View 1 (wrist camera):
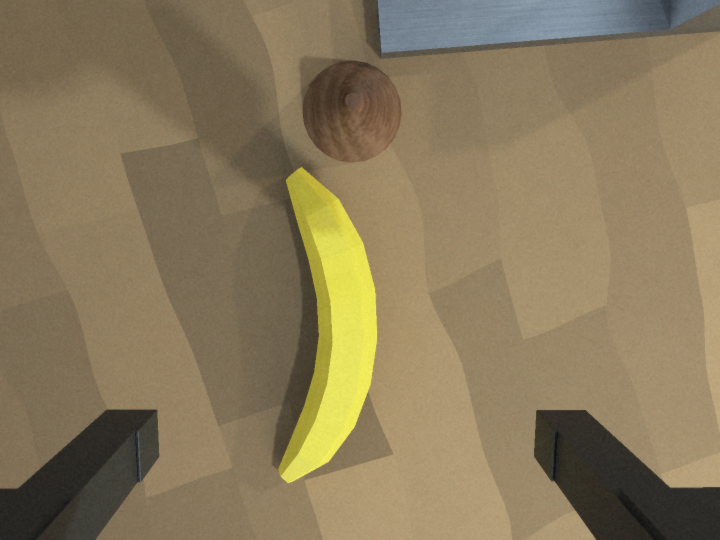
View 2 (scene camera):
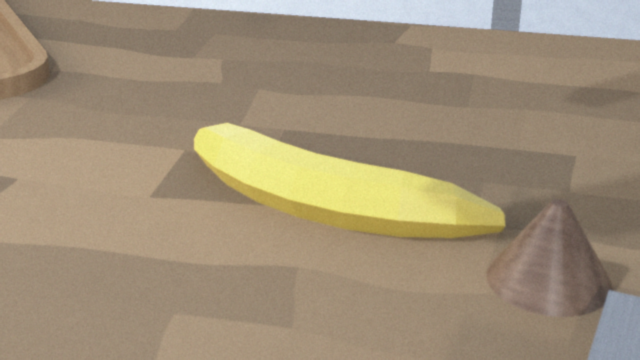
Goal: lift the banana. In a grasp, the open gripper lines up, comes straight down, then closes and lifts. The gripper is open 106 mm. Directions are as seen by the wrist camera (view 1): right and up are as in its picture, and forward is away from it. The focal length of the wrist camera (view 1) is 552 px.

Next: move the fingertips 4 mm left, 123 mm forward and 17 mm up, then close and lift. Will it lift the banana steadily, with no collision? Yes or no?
Yes
